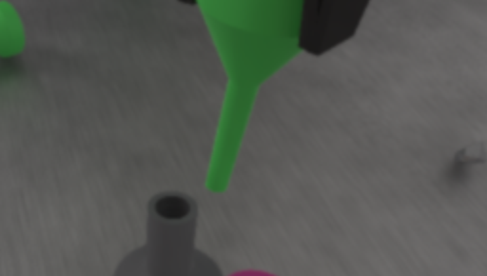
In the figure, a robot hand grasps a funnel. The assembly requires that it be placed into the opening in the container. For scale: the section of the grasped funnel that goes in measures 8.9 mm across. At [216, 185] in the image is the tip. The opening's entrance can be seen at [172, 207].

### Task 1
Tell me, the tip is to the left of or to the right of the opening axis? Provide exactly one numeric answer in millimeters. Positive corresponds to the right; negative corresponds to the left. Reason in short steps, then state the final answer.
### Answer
Tip at [216, 185], opening at [172, 207]
Gap along the axis ≈ 8.8 mm
Pushed straight in, it lands at [213, 205]
Its miss has a component of 41.0 px to the right
Scale that way ≈ 2.96 px/mm
Offset = 41.0 / 2.96 = 13.9 mm
Final answer: 13.9
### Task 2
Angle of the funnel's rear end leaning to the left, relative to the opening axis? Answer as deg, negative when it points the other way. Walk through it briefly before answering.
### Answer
Tip at [216, 185]
50 mm back along its center line: [254, 43]
If it were straight, that would be at [232, 44]
The difference has a component of 21.9 px to the right
At about 3.69 px/mm, that's 21.9 / 3.69 = 5.9 mm
Its rear end leans asin(5.9 / 50) = 7° that way, so its tip points to the left
Final answer: -7
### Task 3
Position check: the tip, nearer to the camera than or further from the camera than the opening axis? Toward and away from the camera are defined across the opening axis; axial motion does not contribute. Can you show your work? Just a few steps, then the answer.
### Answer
Tip at [216, 185], opening at [172, 207]
Gap along the axis ≈ 8.8 mm
Pushed straight in, it lands at [213, 205]
Its miss has a component of 4.7 px further from the camera
Scale that way ≈ 1.93 px/mm
Offset = 4.7 / 1.93 = 2.4 mm
Final answer: Further
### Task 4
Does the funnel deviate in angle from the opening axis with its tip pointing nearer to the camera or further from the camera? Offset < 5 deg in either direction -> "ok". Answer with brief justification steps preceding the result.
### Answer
If it were straight, the funnel would be seen about 51° from end-on
It's seen about 54° from end-on
Its rear end leans 54 - 51 = 3° further from the camera, so its tip points nearer to the camera
Final answer: ok
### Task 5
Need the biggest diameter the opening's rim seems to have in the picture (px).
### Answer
36
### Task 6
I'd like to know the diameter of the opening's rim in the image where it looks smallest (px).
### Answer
23
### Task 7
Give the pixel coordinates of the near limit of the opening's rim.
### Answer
[171, 219]
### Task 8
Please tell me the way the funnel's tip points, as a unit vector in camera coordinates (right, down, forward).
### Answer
[-0.10, 0.74, 0.67]
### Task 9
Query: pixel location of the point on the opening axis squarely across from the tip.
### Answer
[173, 187]
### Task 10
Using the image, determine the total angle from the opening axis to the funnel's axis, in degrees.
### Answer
7
